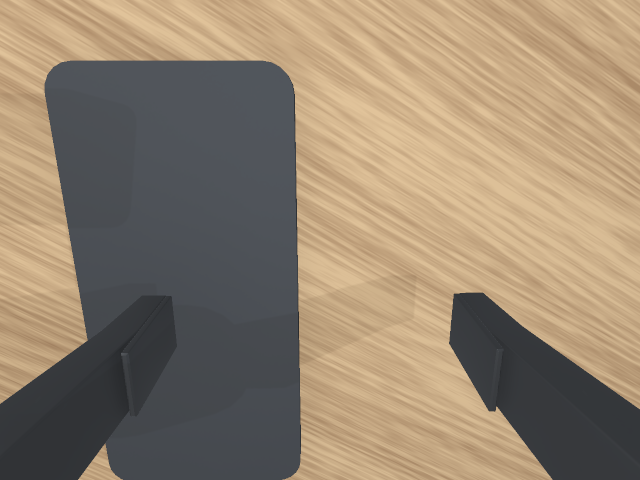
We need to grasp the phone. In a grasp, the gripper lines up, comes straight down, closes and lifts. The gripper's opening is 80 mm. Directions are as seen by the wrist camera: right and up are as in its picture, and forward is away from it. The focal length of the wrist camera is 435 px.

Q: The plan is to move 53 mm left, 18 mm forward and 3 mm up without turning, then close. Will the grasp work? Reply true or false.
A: false

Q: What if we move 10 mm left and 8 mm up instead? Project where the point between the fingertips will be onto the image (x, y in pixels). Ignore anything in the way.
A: [277, 290]

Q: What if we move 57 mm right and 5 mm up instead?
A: [509, 301]
